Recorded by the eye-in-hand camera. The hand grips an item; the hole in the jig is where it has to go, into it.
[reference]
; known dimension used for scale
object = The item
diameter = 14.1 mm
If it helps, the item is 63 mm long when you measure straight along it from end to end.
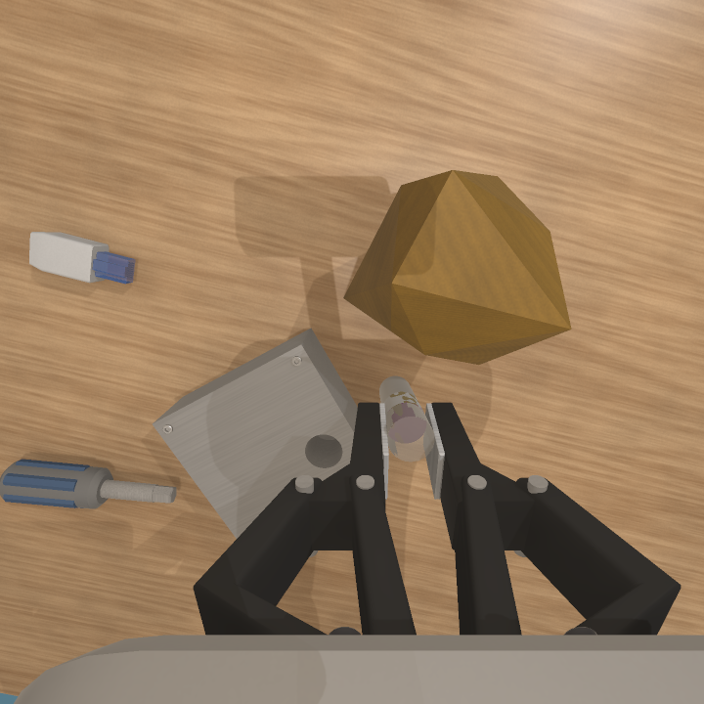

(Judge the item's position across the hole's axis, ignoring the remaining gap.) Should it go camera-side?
No.
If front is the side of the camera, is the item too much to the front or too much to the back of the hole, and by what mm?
Too much to the front, 33 mm.
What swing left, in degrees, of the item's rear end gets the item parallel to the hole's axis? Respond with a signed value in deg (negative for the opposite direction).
0
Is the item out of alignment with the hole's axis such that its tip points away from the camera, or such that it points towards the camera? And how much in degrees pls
away, 8°
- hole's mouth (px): [323, 451]
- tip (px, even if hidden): [394, 391]
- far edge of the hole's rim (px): [323, 468]
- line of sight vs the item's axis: 14°
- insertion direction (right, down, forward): [0.01, -0.27, 0.96]
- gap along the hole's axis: 2 mm
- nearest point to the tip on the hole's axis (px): [323, 453]
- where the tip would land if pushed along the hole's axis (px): [394, 389]
